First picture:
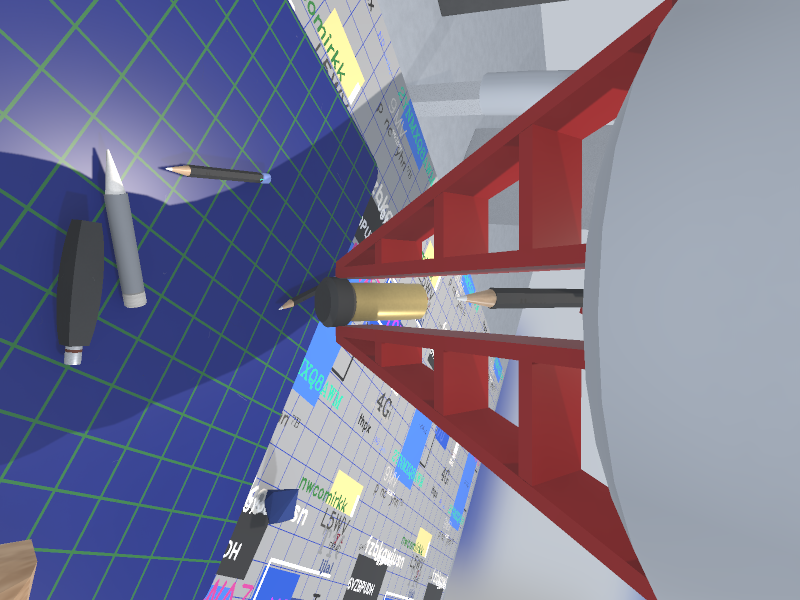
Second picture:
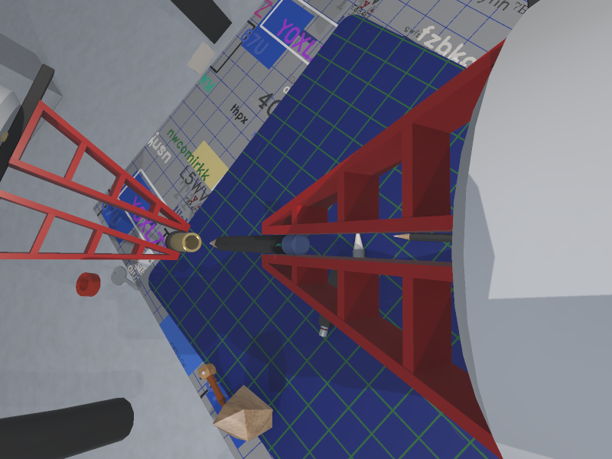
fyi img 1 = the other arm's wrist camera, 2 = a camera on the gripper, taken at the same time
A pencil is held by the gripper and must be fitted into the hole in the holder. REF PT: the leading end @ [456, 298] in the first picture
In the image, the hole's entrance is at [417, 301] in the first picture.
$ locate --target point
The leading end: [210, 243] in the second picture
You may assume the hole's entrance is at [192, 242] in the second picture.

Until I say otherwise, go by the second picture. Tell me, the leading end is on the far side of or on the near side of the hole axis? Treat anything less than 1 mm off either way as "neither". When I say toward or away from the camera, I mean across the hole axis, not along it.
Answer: Far side
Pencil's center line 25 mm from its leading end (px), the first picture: [506, 298]
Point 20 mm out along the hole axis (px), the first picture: [463, 301]
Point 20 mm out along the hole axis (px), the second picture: [203, 242]
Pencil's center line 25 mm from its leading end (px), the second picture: [227, 243]
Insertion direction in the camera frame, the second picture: [-0.56, 0.02, 0.82]
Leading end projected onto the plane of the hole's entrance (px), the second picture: [198, 242]
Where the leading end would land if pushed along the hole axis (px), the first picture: [411, 298]
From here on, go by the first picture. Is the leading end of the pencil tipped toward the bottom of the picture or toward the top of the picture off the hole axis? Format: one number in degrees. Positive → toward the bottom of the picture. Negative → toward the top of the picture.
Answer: 0
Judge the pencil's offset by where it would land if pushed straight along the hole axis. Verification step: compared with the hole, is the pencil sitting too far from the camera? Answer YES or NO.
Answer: YES
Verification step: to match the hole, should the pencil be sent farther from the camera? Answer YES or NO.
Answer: NO
